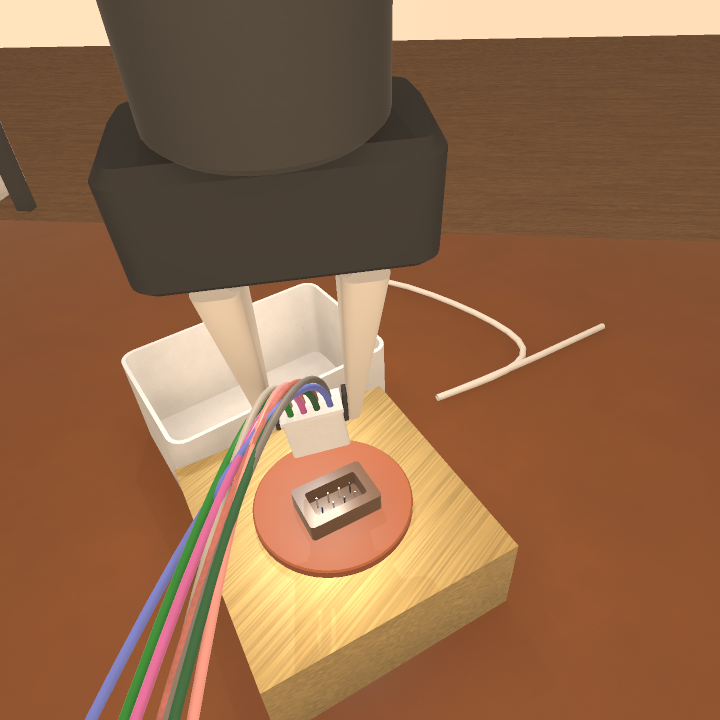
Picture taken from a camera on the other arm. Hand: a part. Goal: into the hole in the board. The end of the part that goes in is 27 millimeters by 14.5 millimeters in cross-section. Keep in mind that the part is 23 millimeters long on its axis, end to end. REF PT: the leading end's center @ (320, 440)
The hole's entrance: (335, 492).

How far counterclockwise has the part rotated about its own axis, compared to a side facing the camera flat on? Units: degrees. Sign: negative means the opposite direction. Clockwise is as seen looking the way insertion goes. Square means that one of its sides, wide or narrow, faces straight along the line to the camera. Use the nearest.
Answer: -5
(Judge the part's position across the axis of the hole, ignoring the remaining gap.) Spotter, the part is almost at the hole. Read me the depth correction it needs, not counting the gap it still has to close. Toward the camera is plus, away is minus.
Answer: +11.7 mm
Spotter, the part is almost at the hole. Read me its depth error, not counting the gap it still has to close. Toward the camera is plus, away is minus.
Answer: -11.7 mm
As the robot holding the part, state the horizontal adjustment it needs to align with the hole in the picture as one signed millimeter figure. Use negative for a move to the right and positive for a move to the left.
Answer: -3.9 mm
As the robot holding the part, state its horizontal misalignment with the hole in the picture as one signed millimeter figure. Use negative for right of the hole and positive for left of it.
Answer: +3.9 mm
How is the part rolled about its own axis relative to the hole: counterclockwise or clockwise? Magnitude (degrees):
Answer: 18° clockwise
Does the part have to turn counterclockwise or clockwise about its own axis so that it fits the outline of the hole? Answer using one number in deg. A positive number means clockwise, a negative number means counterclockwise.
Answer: -18
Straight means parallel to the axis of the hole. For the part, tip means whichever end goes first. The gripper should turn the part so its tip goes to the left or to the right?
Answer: So the tip goes to the left.
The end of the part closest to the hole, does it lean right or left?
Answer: It leans right.
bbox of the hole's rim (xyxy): [303, 471, 367, 516]
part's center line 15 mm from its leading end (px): (313, 418)
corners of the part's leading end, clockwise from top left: (291, 437), (346, 423), (351, 444), (294, 459)
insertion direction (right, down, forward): [0.05, 0.76, 0.64]
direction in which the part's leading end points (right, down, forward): [0.17, 0.77, 0.61]
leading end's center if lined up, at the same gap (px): (331, 458)
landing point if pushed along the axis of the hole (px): (325, 475)
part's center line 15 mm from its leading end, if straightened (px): (317, 418)
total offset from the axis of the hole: 12.4 mm
